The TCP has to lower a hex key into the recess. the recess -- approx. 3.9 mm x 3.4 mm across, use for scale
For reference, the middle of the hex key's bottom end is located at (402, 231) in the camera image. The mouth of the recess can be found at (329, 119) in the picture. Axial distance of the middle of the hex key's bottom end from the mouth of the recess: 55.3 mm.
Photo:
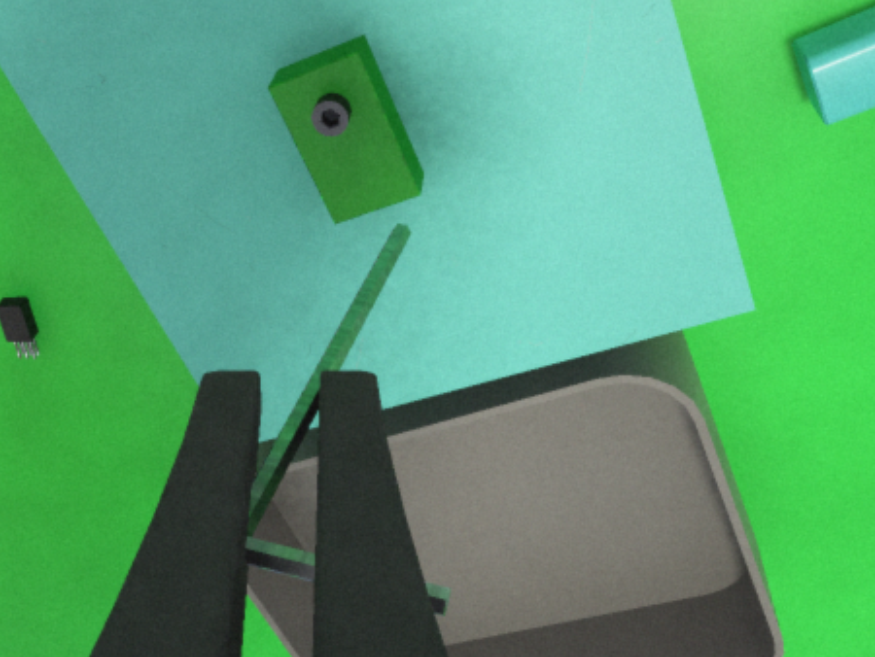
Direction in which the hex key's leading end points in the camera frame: [0.32, -0.58, 0.75]
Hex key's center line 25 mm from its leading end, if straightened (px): (385, 317)
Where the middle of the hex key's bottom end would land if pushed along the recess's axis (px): (427, 101)

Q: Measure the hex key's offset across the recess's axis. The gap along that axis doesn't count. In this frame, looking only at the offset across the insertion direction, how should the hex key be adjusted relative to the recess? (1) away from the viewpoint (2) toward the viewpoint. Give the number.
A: 1

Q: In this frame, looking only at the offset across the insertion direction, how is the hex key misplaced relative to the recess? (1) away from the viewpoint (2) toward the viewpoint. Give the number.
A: 2

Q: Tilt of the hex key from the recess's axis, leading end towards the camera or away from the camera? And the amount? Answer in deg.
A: 6 deg towards

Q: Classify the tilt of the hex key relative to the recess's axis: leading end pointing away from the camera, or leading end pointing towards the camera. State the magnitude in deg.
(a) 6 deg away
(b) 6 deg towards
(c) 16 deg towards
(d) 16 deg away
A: b
